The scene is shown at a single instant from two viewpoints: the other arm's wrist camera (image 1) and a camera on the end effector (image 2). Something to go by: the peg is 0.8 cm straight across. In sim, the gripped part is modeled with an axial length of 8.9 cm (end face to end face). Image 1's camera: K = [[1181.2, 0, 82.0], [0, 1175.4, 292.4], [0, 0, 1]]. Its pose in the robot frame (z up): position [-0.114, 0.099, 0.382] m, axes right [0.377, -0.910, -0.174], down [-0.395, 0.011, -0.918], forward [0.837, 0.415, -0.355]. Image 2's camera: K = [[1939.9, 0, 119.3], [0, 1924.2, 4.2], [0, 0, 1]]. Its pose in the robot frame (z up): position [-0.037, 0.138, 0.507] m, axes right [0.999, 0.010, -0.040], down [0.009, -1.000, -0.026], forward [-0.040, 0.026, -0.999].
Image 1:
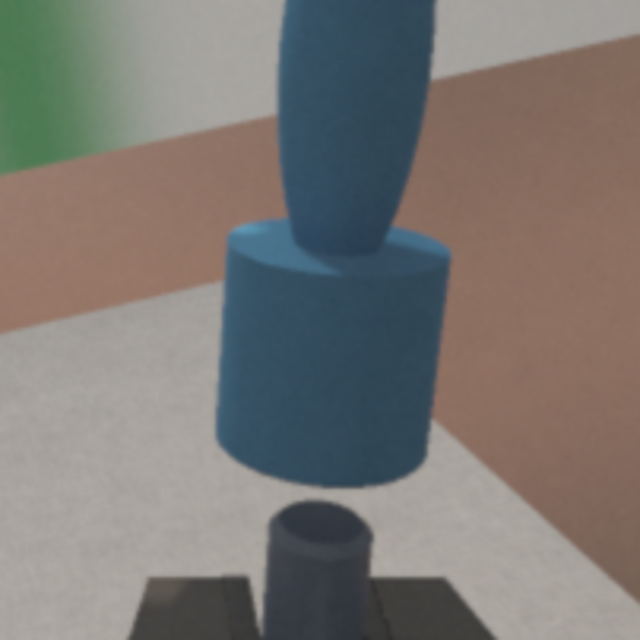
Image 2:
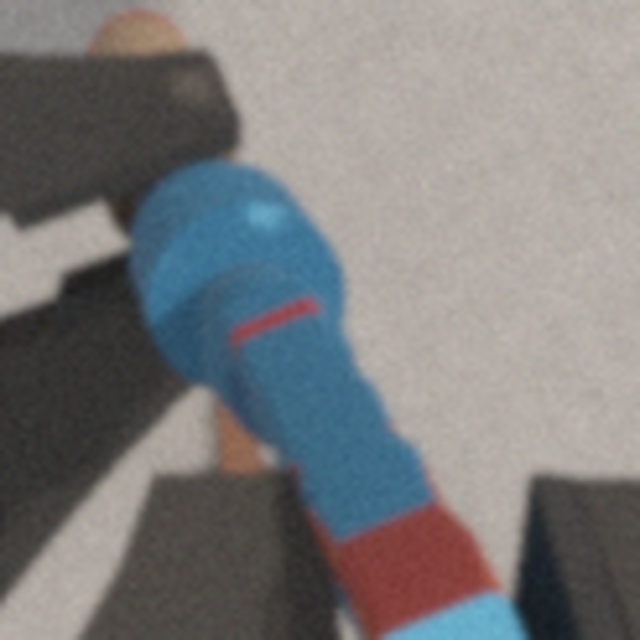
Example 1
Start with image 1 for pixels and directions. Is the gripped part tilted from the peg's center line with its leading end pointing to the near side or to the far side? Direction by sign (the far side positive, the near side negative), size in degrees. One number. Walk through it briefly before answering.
If it were straight, the gripped part would be seen about 63° from end-on
It's seen about 66° from end-on
Its tail end leans 66 - 63 = 3° to the far side, so its leading end points to the near side
=> -3

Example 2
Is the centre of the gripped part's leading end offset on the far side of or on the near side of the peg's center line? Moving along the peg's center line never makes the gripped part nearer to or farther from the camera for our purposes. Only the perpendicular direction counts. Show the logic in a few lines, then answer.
Image 1: leading end at (319, 442), peg at (321, 521)
Image 2: leading end at (220, 249), peg at (188, 245)
Let g be the gap along the axis, d the offset away from image 1's camera, and s the offset to the right in image 1
s ≈ -0.7 mm
In image 1 it looks 6.0 mm out along the axis: 0.86 g + 0.52 d = 6.0
In image 2 it looks 2.6 mm across the axis (right is positive): 1.0 d - 0.1 s = 2.6
Solving: g = 5.4 mm, d = 2.5 mm
=> Far side
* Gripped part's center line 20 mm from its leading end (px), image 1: (342, 191)
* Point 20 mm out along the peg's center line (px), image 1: (341, 278)
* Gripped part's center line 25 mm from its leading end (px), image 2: (265, 334)
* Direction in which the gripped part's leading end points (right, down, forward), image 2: [-0.09, -0.13, 0.99]
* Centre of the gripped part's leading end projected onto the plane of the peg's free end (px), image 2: (215, 233)
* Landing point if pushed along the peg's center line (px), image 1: (314, 503)

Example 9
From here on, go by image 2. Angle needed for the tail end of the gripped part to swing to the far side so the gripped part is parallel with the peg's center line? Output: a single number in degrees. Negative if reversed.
-1

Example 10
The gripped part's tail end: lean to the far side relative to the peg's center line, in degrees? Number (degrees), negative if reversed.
1

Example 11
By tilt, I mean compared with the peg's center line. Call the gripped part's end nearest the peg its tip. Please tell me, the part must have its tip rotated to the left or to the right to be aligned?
To the right.

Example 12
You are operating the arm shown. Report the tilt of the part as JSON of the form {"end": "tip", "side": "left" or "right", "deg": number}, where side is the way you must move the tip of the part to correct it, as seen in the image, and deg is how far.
{"end": "tip", "side": "right", "deg": 3}
